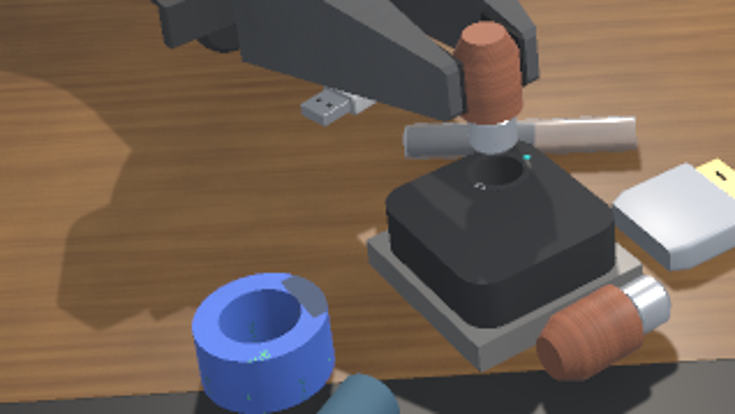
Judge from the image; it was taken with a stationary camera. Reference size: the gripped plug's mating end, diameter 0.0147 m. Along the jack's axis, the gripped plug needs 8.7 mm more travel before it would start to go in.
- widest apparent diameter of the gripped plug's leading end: 34 px
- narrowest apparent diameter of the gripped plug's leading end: 19 px
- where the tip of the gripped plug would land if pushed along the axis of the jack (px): [496, 168]
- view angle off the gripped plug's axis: 55 degrees
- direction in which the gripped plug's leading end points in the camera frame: [0.06, 0.90, 0.43]
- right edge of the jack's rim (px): [523, 168]
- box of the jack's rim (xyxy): [473, 156, 523, 185]
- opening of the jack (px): [498, 170]
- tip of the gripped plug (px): [494, 145]
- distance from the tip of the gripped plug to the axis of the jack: 1.2 mm
